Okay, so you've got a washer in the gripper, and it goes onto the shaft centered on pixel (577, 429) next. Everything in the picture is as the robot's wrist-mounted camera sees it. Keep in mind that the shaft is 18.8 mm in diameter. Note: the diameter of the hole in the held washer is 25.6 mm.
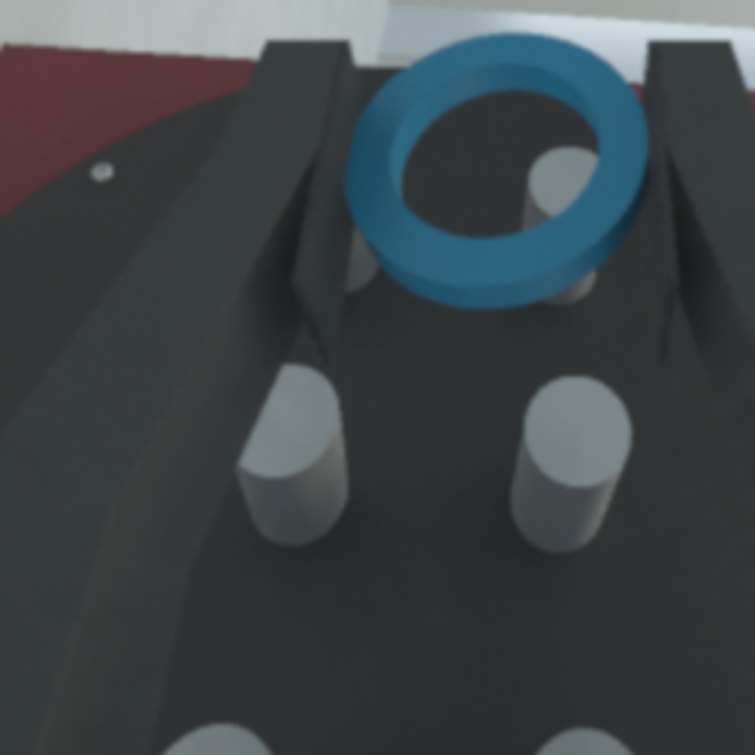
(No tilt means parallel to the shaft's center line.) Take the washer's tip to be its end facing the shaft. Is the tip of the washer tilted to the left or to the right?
The tip is tilted to the right.

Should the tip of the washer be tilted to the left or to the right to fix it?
The tip should be tilted to the left.

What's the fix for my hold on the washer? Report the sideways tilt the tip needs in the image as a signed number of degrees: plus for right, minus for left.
-13°

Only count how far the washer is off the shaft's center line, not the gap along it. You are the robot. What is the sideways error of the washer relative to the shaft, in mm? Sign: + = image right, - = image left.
-18.3 mm

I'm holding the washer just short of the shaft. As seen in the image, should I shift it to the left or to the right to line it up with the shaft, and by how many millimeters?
To the right, 18.3 mm

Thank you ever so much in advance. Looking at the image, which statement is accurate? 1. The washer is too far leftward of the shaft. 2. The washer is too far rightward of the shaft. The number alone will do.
1
